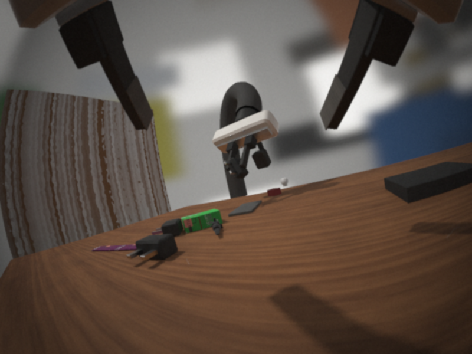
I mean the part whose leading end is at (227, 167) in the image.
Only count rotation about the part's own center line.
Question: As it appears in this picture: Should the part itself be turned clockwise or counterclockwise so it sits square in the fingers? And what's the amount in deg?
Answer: clockwise, 27°
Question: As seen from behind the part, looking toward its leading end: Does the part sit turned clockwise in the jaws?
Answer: yes
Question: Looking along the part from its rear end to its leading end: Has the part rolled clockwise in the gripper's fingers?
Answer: yes
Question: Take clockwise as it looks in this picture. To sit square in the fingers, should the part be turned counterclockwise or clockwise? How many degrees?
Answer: clockwise, 27°
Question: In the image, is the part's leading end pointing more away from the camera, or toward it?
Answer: toward
